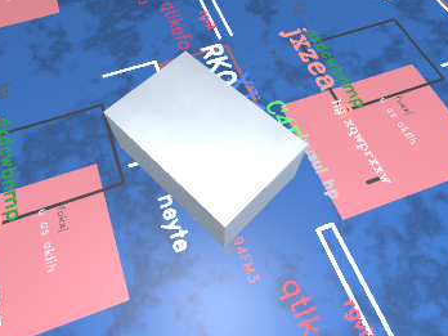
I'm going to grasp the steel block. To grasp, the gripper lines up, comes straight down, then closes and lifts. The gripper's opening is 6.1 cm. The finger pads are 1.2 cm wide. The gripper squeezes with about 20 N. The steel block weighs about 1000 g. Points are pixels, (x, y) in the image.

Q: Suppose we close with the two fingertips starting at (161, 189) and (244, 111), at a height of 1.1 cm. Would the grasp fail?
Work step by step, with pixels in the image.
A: Way in: clear.
The fingers overlap it by 2.1 cm from their tips.
Width at the pads: 5.2 cm
Once gripped, the pads press on it head-on.
Weight: about 1000 g
Center of mass: (204, 145), 0.1 cm horizontally from the middle of where it's gripped
The pads can hold that.
Answer: No.
